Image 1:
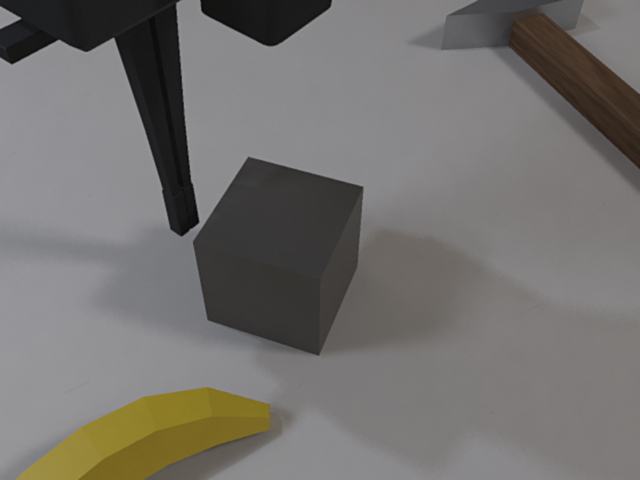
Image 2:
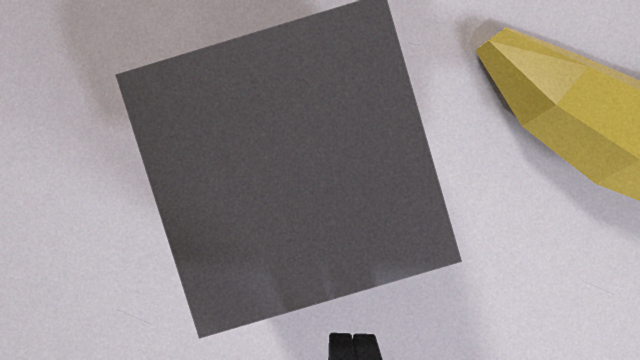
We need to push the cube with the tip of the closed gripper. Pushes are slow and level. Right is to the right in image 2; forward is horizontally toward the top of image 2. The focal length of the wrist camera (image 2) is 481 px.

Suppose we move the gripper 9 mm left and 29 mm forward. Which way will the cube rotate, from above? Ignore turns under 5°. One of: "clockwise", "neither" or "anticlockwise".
neither

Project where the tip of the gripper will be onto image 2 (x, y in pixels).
(318, 242)

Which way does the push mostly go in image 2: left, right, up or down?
up

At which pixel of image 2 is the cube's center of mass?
(297, 165)

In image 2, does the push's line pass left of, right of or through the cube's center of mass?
Through it
